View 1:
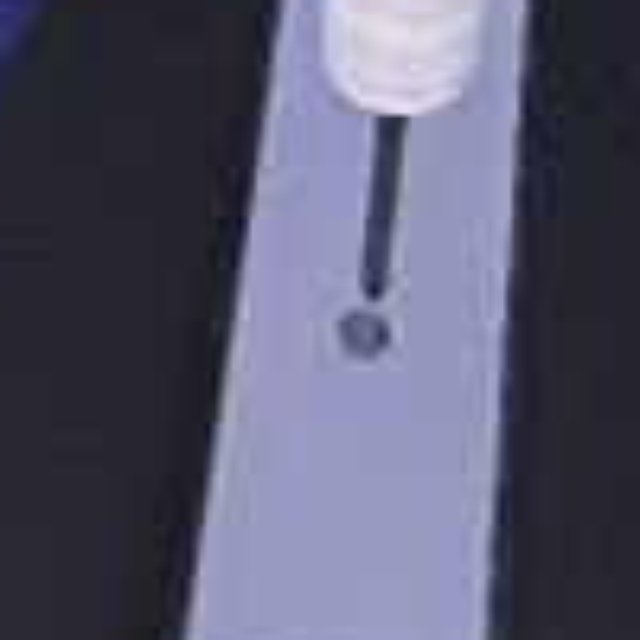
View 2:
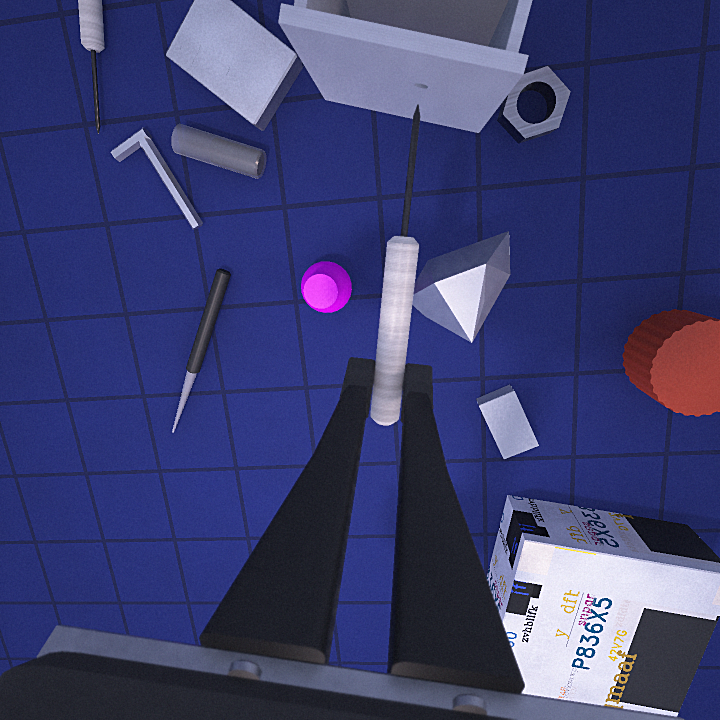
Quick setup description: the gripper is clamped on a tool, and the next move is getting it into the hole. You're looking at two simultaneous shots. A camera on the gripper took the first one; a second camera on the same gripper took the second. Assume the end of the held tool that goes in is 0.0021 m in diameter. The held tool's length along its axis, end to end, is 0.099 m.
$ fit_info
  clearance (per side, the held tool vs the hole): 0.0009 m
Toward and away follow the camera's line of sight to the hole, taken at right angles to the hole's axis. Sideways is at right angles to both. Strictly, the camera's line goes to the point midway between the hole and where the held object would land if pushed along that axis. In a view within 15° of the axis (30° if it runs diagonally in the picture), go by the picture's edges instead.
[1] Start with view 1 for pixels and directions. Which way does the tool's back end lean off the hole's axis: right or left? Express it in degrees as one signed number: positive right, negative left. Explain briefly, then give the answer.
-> Tip at (372, 302)
30 mm back along its center line: (392, 111)
If it were straight, that would be at (449, 120)
The difference has a component of 55.9 px left
At about 15.34 px/mm, that's 55.9 / 15.34 = 3.6 mm
Its back end leans asin(3.6 / 30) = 7° that way, so its tip points right
Answer: -7

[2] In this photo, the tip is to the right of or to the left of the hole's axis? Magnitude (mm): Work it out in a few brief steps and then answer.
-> Tip at (372, 302), hole at (364, 333)
Gap along the axis ≈ 4.6 mm
Pushed straight in, it lands at (361, 327)
Its miss has a component of 4.5 px left
Scale that way ≈ 13.51 px/mm
Offset = 4.5 / 13.51 = 0.3 mm
Answer: left, 0.3 mm

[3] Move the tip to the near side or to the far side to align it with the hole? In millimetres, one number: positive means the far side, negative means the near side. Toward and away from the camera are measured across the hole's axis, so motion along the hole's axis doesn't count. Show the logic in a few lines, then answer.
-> View 1: tip at (372, 302), hole at (364, 333)
View 2: tip at (418, 104), hole at (421, 85)
Let g be the gap along the axis, d the offset away from view 1's camera, and s the offset to the right in view 1
s ≈ -0.3 mm
In view 1 it looks 2.2 mm out along the axis: 0.42 g + 0.91 d = 2.2
In view 2 it looks 4.6 mm out along the axis: 0.97 g + 0.25 d - 0.06 s = 4.6
Solving: g = 4.7 mm, d = 0.3 mm
Answer: -0.3
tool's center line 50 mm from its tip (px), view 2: (399, 279)
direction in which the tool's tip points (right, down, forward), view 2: [0.08, -0.96, -0.27]
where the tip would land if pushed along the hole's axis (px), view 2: (422, 86)
